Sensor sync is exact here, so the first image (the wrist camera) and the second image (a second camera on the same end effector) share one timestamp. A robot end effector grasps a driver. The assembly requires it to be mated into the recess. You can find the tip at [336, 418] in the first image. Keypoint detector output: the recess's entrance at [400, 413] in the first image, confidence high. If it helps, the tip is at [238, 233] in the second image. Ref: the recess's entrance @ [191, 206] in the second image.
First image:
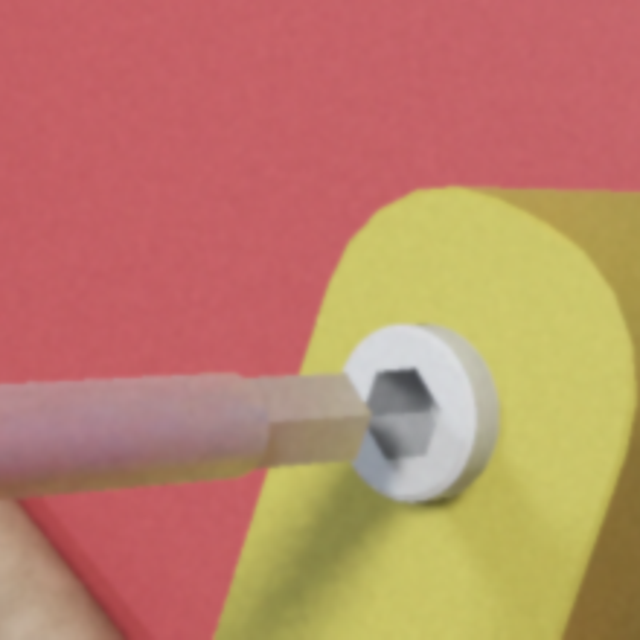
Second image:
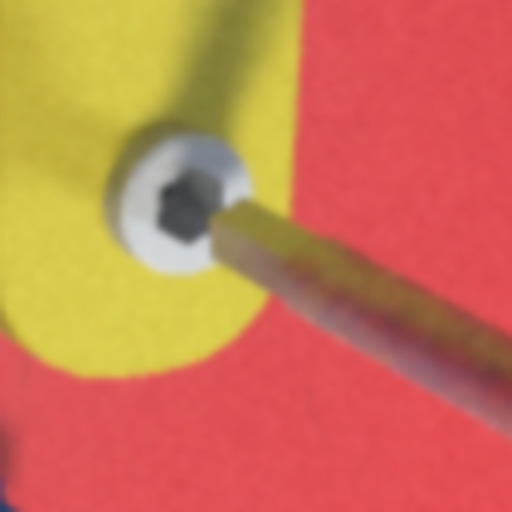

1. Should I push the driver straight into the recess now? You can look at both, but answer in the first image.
Yes. It's lined up and straight, so push it straight in.
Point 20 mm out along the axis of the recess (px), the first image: [189, 429]
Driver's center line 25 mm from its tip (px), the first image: [49, 438]
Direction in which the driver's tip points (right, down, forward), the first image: [0.70, 0.08, 0.71]
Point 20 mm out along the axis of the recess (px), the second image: [344, 292]
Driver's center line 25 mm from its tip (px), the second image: [442, 347]
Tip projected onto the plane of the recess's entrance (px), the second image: [191, 206]
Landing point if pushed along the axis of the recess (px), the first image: [400, 413]

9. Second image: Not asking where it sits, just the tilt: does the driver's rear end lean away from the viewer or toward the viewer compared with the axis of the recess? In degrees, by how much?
0°
